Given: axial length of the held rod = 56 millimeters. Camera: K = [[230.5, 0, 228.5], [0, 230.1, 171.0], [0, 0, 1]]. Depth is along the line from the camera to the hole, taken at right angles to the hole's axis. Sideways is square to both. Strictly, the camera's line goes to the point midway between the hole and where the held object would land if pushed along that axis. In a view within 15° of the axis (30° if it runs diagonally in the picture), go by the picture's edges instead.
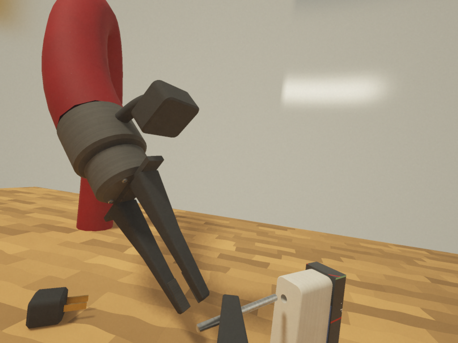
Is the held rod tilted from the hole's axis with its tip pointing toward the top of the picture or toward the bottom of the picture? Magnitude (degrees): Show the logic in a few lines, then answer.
Tip at [275, 297]
50 mm back along its center line: [207, 324]
If it were straight, that would be at [208, 317]
The difference has a component of 6.6 px toward the bottom of the picture
At about 2.22 px/mm, that's 6.6 / 2.22 = 3.0 mm
Its tail end leans asin(3.0 / 50) = 3° that way, so its tip points toward the top of the picture
Answer: 3° up
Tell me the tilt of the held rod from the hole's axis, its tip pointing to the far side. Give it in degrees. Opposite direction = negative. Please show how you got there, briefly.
Tip at [275, 297]
50 mm back along its center line: [207, 324]
If it were straight, that would be at [208, 317]
The difference has a component of 2.3 px to the far side
At about 0.88 px/mm, that's 2.3 / 0.88 = 2.6 mm
Its tail end leans asin(2.6 / 50) = 3° that way, so its tip points to the near side
Answer: -3
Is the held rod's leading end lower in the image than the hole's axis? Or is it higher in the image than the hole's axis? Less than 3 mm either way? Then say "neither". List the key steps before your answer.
Tip at [275, 297], hole at [283, 298]
Gap along the axis ≈ 8.2 mm
Pushed straight in, it lands at [284, 294]
Its miss has a component of 3.9 px toward the top of the picture
Scale that way ≈ 1.73 px/mm
Offset = 3.9 / 1.73 = 2.3 mm
Answer: neither
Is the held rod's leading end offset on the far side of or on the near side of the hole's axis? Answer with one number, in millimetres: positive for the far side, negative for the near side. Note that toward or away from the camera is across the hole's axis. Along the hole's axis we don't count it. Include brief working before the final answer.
Tip at [275, 297], hole at [283, 298]
Gap along the axis ≈ 8.2 mm
Pushed straight in, it lands at [284, 294]
Its miss has a component of 2.2 px to the near side
Scale that way ≈ 1.03 px/mm
Offset = 2.2 / 1.03 = 2.1 mm
Answer: -2.1
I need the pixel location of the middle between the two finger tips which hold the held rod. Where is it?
[228, 311]
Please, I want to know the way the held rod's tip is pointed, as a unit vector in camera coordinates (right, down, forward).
[0.83, 0.01, 0.55]
